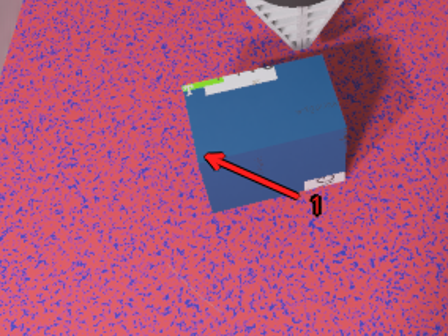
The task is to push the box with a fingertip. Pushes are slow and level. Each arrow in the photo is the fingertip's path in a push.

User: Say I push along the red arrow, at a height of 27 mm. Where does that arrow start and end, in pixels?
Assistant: From (296, 196) to (207, 156)

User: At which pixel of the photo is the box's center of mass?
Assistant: (266, 135)

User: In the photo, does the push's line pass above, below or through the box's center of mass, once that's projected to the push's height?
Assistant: Below it

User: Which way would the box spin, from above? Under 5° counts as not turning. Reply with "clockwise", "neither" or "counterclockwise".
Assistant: clockwise
